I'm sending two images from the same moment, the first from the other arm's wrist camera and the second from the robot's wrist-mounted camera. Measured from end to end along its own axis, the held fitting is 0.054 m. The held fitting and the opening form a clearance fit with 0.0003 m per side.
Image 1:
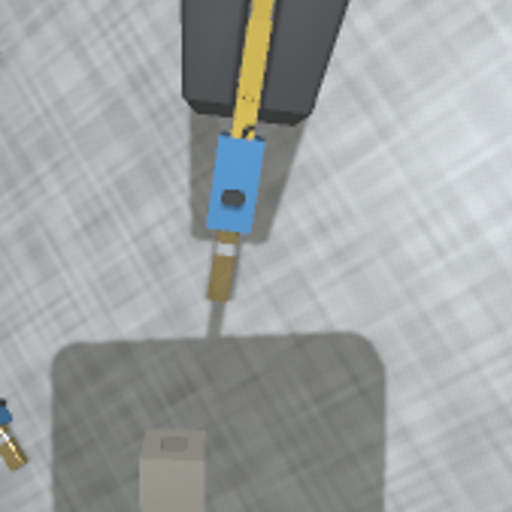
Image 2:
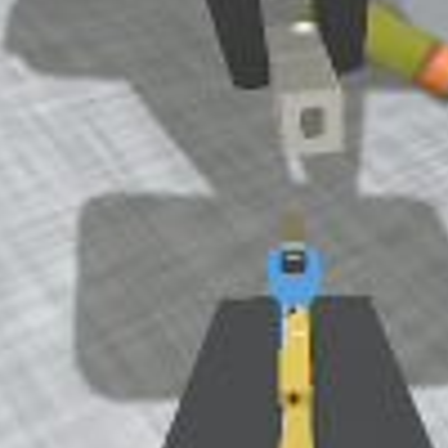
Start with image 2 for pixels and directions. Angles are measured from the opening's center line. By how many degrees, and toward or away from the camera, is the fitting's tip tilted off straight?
8.2 degrees, away from the camera.
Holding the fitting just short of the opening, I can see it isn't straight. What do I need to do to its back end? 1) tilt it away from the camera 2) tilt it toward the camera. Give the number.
1
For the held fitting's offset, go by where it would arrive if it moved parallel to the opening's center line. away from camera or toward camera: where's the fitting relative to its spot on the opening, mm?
away from camera, 2.0 mm
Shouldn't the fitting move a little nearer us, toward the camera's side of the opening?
Yes
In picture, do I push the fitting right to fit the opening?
Yes
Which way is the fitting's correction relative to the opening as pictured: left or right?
Right
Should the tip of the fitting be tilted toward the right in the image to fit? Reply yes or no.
no
